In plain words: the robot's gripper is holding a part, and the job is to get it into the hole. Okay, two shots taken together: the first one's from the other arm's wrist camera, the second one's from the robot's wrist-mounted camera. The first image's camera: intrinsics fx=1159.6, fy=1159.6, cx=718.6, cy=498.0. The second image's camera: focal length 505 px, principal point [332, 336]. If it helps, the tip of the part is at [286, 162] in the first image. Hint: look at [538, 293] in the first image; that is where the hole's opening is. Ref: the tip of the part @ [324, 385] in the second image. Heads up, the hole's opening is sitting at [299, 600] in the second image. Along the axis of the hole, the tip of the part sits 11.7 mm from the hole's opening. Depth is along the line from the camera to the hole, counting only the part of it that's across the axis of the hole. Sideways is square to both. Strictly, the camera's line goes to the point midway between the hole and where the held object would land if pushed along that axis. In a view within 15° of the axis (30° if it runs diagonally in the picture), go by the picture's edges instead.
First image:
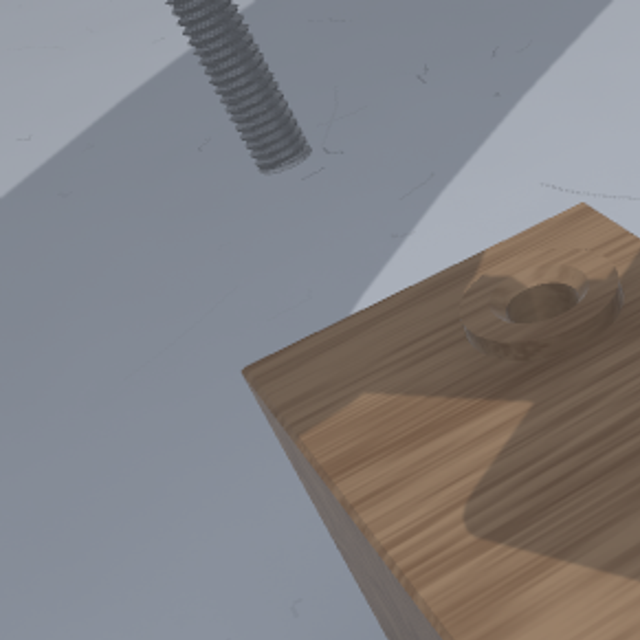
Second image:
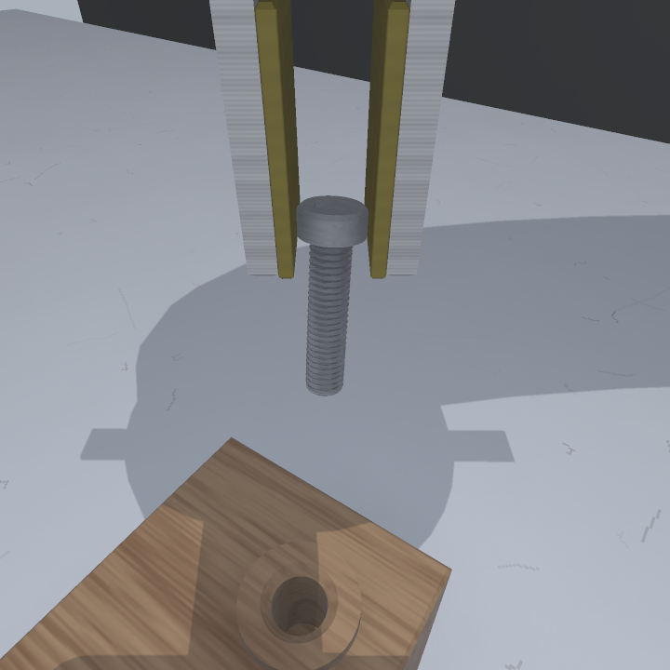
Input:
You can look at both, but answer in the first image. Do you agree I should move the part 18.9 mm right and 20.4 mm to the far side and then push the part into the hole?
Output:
No. That move goes the wrong way. Swing the part's top 5 degrees right and 7 degrees to the near side, pivoting on its tip. Shift the part 18.9 mm right and 20.4 mm to the near side. Then slide it straight in.
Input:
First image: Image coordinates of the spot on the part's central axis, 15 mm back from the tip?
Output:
[208, 15]
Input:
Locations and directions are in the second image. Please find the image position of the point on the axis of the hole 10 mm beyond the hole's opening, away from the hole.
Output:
[296, 563]
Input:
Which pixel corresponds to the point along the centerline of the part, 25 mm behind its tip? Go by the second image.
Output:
[331, 234]
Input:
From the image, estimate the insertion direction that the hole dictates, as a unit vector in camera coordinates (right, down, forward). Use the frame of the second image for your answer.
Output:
[-0.01, 0.77, 0.64]
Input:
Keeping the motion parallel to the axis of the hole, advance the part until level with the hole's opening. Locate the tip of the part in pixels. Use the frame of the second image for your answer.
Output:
[324, 433]
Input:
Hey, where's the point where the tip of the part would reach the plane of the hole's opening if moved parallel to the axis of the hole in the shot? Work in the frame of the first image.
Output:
[329, 259]
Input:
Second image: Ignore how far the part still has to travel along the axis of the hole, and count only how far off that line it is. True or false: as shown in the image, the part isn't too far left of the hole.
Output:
True
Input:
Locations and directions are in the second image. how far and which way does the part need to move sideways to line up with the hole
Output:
4.3 mm left
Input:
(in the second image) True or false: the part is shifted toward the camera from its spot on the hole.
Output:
False
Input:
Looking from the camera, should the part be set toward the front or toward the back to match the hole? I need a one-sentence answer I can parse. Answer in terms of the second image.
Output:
It should be set toward the front.
